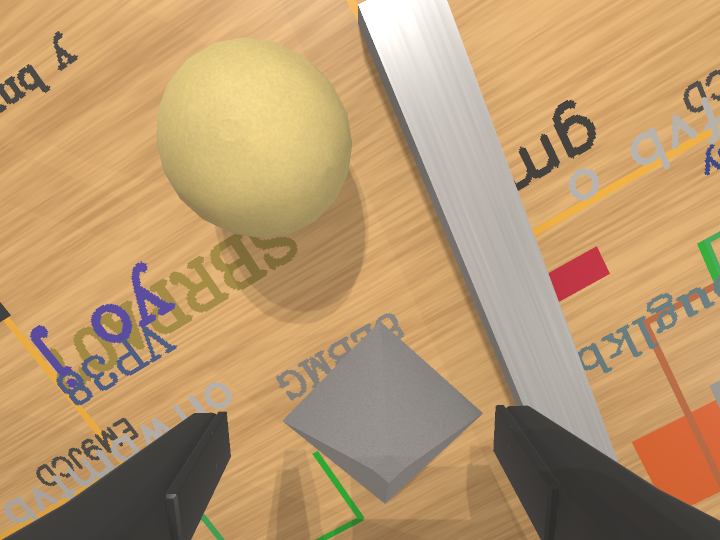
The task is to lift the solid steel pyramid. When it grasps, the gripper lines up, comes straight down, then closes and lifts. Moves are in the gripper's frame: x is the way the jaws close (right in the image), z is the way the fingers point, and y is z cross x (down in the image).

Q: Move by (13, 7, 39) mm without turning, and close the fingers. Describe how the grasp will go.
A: It slips out of the fingers as they lift.

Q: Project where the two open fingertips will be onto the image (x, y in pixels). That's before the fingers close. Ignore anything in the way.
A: (305, 383) and (491, 379)

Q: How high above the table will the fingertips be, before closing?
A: 17 mm

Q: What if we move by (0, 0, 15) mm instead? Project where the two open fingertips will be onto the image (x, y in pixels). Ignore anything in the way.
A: (246, 402) and (475, 397)
